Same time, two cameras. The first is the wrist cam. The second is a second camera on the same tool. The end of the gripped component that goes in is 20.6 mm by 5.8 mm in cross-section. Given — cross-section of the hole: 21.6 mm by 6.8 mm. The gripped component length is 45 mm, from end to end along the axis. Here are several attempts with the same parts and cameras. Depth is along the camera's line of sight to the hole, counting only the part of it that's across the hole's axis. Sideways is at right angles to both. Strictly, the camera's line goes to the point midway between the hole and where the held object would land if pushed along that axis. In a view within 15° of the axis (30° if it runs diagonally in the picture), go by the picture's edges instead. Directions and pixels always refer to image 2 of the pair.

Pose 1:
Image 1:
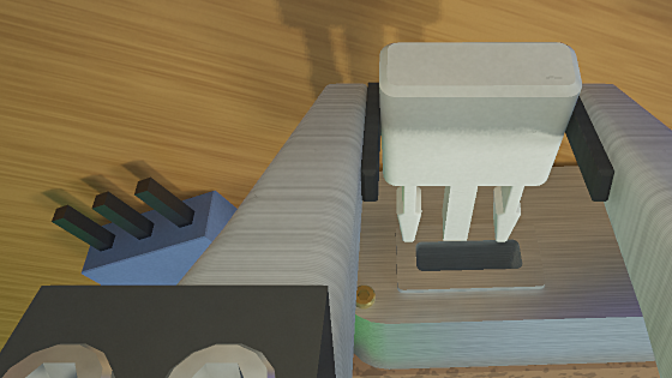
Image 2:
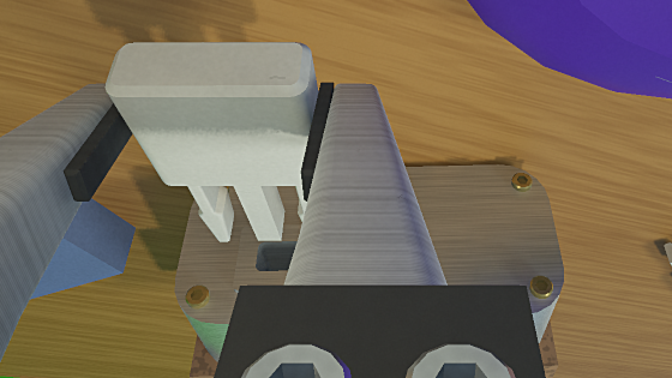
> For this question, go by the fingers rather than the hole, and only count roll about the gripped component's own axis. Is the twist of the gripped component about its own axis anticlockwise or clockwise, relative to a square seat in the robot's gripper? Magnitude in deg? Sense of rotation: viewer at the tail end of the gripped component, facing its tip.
0 deg
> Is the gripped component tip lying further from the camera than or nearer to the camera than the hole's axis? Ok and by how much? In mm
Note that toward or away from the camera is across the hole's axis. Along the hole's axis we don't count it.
nearer, 2.4 mm
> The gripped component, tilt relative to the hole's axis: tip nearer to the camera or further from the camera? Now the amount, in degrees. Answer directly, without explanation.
further, 5 deg
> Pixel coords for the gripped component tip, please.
(272, 226)
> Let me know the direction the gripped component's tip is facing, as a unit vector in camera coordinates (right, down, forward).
[0.00, 0.57, 0.82]

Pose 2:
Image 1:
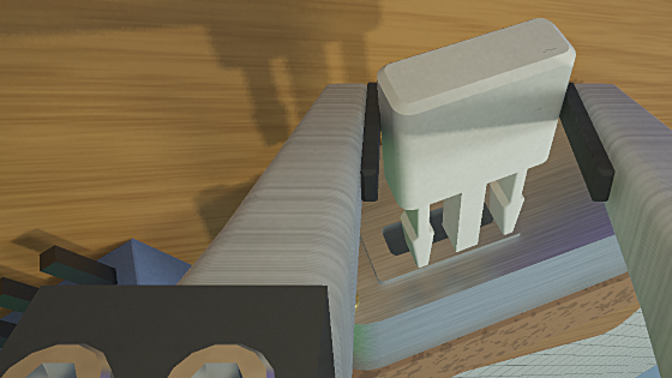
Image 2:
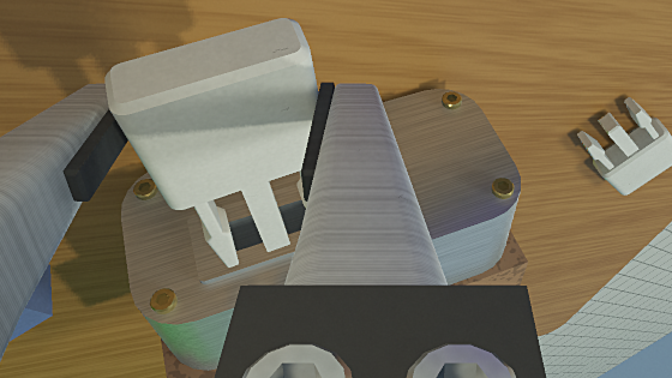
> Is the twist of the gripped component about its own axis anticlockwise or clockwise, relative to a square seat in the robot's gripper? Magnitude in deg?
anticlockwise, 22 deg
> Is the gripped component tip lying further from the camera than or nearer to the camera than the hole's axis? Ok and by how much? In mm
nearer, 7.5 mm
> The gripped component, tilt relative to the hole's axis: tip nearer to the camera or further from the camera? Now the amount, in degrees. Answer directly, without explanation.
0 deg
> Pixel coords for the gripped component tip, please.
(275, 235)
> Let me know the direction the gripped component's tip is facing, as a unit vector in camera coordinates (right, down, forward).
[0.03, 0.62, 0.79]
